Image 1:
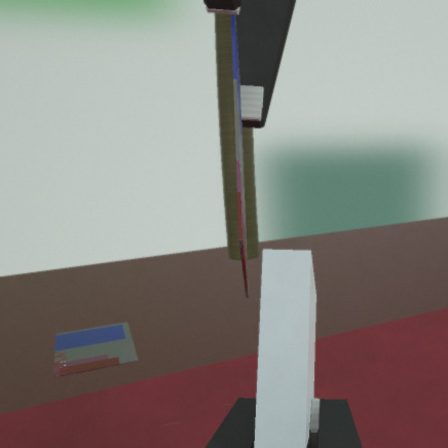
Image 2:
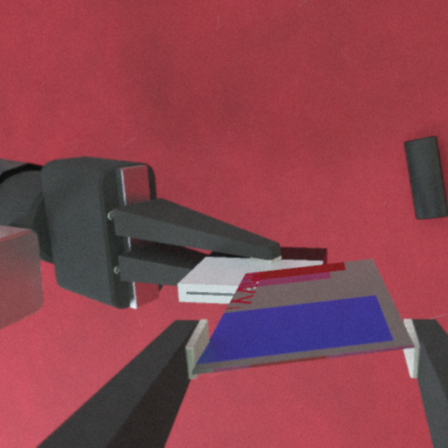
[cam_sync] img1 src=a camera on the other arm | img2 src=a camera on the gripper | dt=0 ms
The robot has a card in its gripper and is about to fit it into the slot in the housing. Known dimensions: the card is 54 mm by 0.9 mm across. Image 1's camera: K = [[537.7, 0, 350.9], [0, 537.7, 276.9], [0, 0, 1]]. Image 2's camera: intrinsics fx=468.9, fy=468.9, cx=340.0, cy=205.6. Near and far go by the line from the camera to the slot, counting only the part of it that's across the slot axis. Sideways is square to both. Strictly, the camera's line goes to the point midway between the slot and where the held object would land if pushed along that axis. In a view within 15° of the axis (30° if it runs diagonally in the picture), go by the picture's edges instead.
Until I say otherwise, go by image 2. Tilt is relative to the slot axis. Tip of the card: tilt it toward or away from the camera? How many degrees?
Toward, 9°
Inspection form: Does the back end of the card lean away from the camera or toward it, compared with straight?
The back end leans 9° toward the camera.
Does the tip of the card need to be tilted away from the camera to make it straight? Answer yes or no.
no
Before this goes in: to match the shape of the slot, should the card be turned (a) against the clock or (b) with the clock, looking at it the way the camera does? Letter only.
b
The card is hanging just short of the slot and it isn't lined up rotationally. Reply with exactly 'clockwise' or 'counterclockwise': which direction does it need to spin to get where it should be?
clockwise
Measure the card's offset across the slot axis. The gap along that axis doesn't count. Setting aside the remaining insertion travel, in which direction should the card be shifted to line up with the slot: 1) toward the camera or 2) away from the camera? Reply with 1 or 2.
2
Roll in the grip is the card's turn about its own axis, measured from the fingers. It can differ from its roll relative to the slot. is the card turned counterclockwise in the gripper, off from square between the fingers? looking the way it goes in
yes
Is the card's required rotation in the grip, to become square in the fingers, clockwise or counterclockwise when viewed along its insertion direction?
Clockwise
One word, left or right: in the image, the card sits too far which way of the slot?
right
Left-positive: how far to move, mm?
18.5 mm
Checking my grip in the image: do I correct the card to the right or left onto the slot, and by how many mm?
Left, 18.5 mm
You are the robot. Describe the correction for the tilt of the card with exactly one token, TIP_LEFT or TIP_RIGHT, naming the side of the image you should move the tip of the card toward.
TIP_RIGHT
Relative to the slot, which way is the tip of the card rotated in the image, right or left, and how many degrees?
Left, 4 degrees
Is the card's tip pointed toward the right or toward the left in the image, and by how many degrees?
Toward the left, 4°
